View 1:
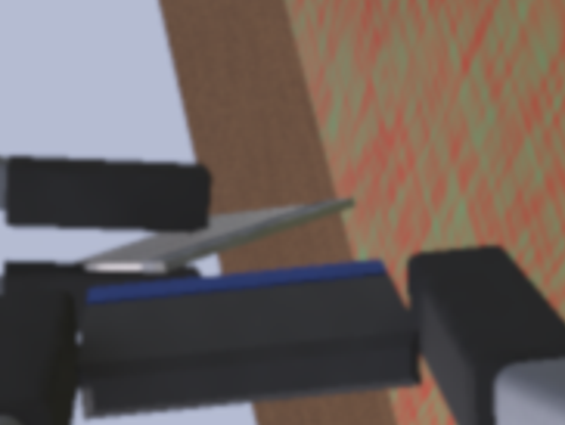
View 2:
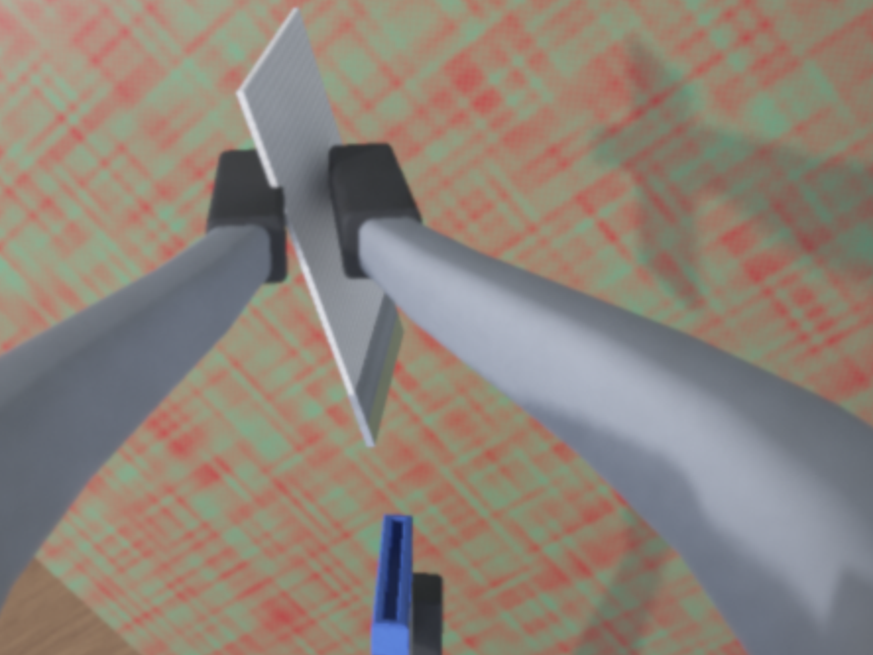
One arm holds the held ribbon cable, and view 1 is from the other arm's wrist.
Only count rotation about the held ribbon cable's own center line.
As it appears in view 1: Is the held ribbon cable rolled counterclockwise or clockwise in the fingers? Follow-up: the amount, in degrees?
17.5° counterclockwise
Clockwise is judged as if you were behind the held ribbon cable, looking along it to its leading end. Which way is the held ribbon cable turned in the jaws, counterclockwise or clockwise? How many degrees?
17.5° clockwise
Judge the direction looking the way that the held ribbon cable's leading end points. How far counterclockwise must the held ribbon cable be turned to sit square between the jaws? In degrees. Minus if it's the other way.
17.5
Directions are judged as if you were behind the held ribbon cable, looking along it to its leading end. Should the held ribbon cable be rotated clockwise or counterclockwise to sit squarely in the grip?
counterclockwise
